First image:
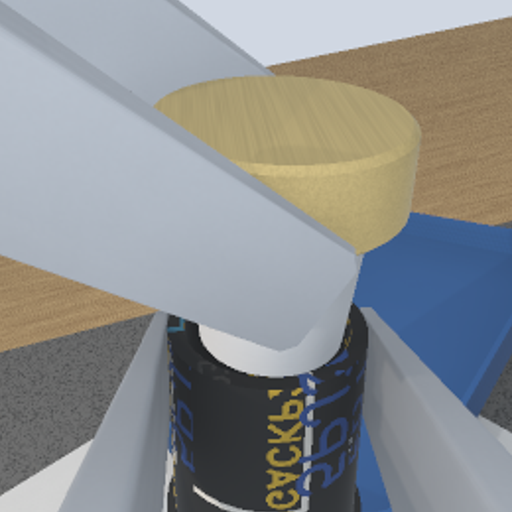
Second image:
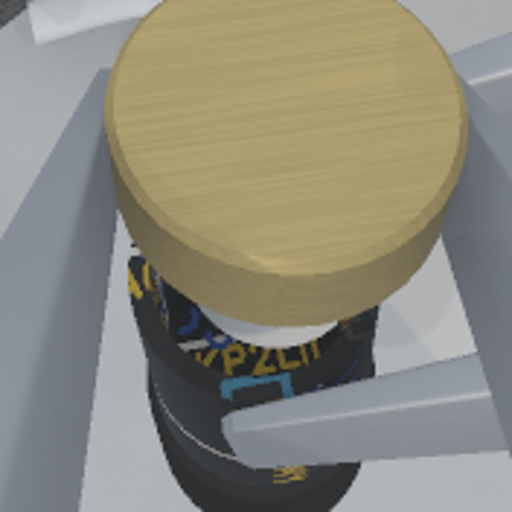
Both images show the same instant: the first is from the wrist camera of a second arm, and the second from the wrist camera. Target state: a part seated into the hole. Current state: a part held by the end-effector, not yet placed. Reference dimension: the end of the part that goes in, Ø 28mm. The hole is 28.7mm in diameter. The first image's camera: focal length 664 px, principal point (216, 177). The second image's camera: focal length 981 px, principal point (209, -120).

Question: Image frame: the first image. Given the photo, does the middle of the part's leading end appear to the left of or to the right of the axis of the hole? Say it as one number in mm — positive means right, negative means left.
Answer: 0.6
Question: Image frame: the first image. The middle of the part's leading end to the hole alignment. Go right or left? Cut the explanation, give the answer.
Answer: left
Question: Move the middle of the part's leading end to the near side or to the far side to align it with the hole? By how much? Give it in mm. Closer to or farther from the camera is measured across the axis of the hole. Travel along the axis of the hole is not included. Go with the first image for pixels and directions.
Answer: 2.5 mm to the far side
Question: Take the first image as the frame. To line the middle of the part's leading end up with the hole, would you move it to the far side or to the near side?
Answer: far side
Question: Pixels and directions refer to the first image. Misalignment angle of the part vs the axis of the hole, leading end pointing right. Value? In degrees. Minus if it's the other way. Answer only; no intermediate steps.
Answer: -1
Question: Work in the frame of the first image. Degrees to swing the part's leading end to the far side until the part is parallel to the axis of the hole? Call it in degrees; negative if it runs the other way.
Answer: -3
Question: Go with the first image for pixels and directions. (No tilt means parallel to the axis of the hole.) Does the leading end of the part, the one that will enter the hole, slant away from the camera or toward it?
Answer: away
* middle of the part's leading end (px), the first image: (270, 327)
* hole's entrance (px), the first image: (266, 322)
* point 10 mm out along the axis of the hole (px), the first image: (267, 272)
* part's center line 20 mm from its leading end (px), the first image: (275, 222)
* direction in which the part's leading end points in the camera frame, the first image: [-0.01, 0.91, 0.43]
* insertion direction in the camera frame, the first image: [0.01, 0.93, 0.37]
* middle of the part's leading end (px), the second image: (272, 256)
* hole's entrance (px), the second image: (254, 264)
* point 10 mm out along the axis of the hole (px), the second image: (252, 230)
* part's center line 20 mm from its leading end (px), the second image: (278, 179)
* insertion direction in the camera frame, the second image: [0.06, 0.71, 0.70]
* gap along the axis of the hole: 0.8 mm
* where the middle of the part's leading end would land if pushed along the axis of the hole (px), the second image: (272, 259)
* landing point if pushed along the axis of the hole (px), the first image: (270, 331)
